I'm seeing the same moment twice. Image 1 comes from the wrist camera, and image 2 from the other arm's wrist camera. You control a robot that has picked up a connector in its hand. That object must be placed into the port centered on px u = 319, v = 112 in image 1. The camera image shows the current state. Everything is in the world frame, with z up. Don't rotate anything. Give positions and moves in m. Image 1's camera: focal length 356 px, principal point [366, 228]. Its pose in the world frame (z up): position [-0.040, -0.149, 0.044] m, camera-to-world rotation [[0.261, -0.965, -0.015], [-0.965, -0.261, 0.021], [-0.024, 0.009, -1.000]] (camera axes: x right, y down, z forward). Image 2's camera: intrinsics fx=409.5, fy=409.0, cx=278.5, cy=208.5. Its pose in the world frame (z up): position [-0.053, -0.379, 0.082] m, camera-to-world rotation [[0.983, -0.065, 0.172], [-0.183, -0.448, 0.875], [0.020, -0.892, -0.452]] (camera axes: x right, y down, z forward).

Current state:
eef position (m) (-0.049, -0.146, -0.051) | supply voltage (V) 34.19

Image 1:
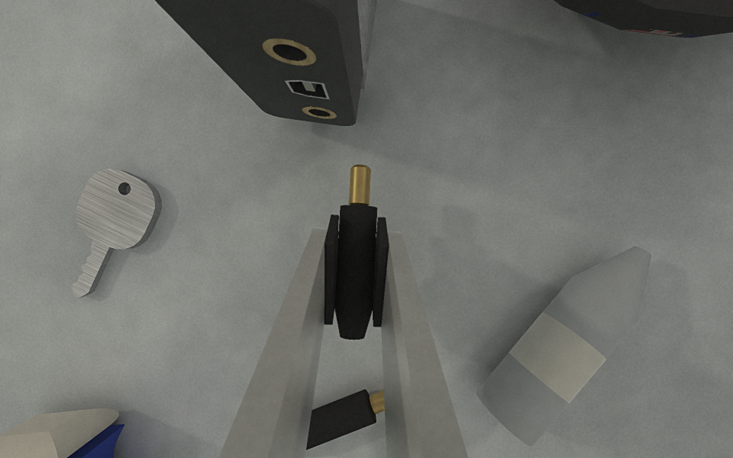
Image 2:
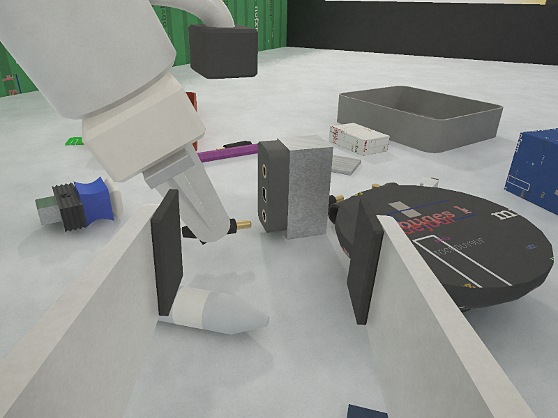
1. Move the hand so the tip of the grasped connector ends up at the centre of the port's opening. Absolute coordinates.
(-0.037, -0.131, -0.054)
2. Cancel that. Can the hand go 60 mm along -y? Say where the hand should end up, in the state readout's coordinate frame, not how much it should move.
(-0.049, -0.206, -0.051)
